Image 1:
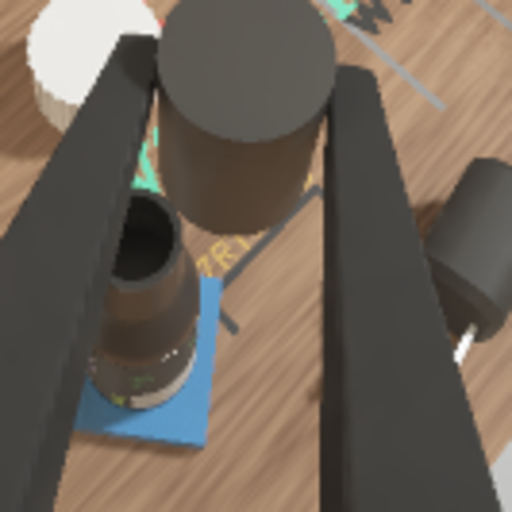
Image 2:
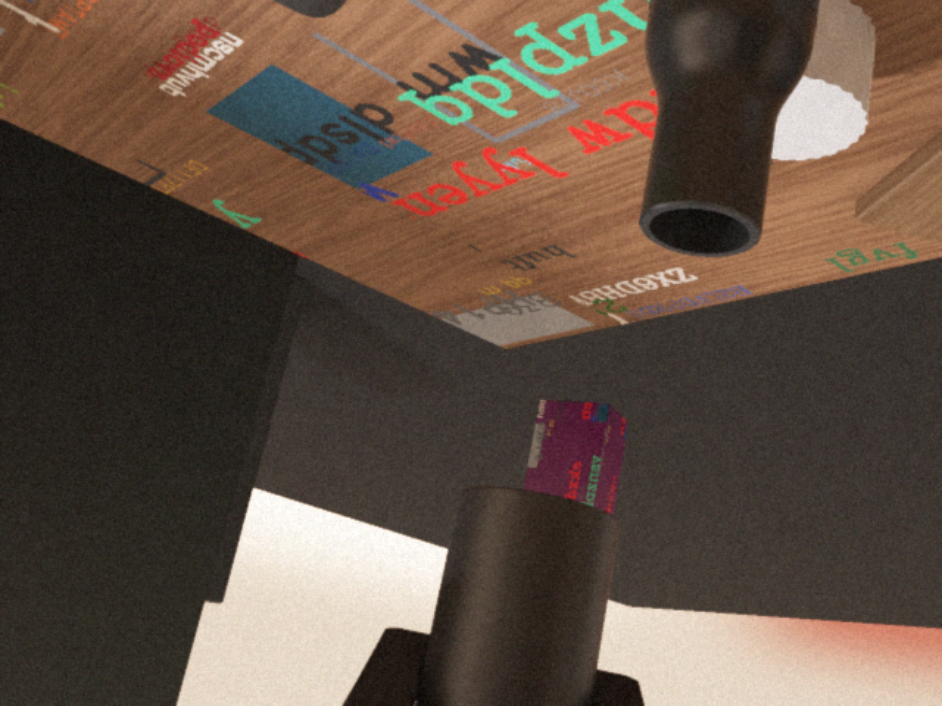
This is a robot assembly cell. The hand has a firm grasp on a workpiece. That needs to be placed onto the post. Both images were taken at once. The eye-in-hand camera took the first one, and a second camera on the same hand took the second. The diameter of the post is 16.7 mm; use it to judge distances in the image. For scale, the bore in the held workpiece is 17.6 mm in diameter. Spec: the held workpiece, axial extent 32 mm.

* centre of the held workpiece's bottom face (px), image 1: (233, 159)
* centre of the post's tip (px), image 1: (133, 237)
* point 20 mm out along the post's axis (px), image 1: (131, 194)
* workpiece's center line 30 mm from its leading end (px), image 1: (245, 60)
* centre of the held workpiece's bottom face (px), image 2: (539, 508)
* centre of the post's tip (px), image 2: (699, 231)
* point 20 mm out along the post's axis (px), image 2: (678, 367)
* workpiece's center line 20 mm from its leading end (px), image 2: (509, 669)
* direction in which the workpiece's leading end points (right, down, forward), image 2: [0.20, -0.93, 0.31]
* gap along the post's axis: 42.4 mm
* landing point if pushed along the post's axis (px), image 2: (594, 209)
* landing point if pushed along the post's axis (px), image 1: (220, 257)
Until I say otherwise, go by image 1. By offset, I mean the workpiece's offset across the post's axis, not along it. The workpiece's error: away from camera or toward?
Toward the camera.
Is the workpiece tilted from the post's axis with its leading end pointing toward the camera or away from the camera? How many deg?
0°
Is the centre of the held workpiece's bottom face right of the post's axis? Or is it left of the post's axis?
right
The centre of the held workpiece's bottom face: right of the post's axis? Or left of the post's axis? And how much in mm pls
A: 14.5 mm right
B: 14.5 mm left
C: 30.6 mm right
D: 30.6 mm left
A
